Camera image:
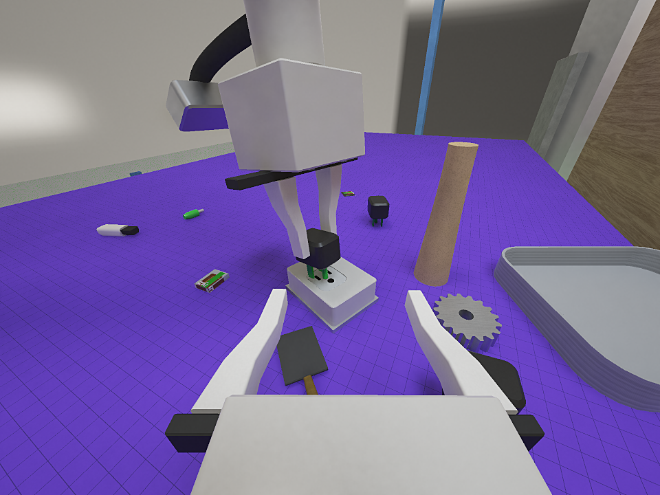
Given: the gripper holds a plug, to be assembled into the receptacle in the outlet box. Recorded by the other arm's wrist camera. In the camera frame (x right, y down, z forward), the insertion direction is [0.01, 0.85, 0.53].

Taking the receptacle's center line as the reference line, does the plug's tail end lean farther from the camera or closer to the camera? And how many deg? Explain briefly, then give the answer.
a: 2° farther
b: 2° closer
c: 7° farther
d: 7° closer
Tip at [320, 276]
30 mm back along its center line: [316, 245]
If it were straight, that would be at [319, 247]
The difference has a component of 2.2 px farther from the camera
At about 0.64 px/mm, that's 2.2 / 0.64 = 3.4 mm
Its tail end leans asin(3.4 / 30) = 7° that way, so its tip points closer to the camera
So: c
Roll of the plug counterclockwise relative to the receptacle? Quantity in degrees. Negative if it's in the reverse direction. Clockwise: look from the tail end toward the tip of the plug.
8
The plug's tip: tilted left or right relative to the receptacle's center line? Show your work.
Tip at [320, 276]
30 mm back along its center line: [316, 245]
If it were straight, that would be at [319, 247]
The difference has a component of 2.8 px left
At about 1.22 px/mm, that's 2.8 / 1.22 = 2.3 mm
Its tail end leans asin(2.3 / 30) = 4° that way, so its tip points right
So: Right
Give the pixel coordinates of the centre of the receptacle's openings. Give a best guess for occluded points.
[326, 277]
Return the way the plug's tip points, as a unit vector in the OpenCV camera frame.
[0.09, 0.90, 0.43]
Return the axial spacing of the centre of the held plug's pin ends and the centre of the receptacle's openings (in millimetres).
3.3
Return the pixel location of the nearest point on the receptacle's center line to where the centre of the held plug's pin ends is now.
[326, 274]
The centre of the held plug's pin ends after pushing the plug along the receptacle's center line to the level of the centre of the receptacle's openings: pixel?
[320, 279]
